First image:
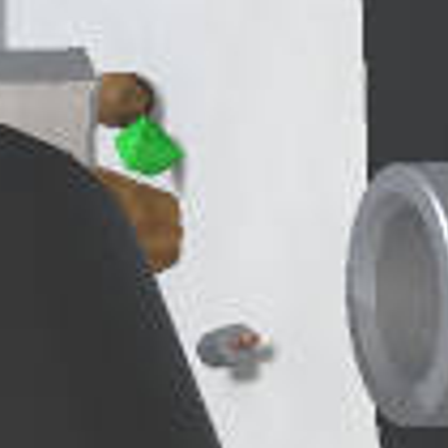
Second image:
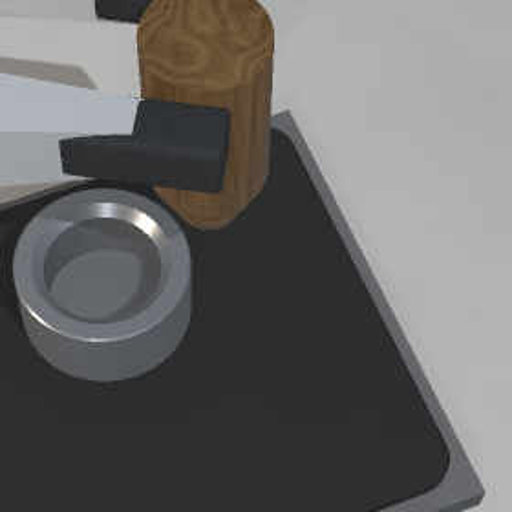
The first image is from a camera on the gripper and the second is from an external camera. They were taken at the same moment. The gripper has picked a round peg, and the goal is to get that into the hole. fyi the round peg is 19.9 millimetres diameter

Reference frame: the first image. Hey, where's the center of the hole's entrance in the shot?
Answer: (393, 295)

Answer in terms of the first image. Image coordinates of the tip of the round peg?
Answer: (173, 229)

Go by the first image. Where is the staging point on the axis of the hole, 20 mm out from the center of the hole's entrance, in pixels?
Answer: (236, 300)

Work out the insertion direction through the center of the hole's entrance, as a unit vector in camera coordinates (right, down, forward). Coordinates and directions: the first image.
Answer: [1.00, -0.03, 0.02]

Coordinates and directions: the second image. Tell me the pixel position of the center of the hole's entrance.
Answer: (101, 262)

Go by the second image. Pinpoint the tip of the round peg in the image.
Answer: (208, 204)

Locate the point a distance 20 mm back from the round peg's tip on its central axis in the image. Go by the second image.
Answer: (207, 135)

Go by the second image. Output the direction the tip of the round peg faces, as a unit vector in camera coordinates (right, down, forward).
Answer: [0.01, 0.42, 0.91]

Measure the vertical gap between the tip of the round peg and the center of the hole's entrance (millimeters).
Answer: 23.7

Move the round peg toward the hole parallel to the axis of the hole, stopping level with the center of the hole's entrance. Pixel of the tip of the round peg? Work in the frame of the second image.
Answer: (208, 274)

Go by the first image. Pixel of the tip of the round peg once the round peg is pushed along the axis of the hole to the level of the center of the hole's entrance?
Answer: (340, 225)

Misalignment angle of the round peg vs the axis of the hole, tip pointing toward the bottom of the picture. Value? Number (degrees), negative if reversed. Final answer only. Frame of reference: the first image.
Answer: 0

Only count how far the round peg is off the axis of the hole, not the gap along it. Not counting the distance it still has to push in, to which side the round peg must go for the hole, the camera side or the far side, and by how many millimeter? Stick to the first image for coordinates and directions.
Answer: To the camera side, 17.5 mm.

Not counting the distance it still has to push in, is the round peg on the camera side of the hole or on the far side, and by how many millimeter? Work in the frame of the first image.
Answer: On the far side, 17.5 mm.
